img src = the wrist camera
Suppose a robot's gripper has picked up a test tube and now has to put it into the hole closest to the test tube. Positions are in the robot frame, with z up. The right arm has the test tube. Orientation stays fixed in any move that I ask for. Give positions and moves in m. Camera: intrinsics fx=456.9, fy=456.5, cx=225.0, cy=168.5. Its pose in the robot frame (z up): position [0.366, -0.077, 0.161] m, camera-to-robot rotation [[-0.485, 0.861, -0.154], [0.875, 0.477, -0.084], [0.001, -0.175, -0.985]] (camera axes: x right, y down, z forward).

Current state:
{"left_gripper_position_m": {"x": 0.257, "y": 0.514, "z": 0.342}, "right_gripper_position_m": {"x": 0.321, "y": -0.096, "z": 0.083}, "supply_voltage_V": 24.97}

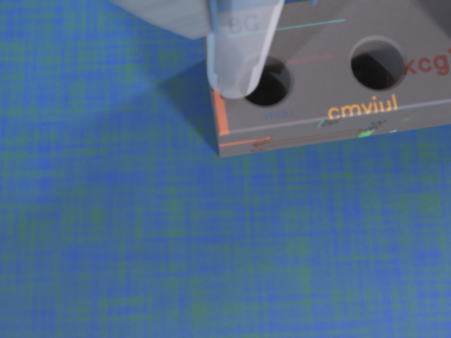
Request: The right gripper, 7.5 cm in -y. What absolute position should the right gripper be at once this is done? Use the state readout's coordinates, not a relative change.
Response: {"x": 0.321, "y": -0.171, "z": 0.083}

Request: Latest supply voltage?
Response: 24.97 V
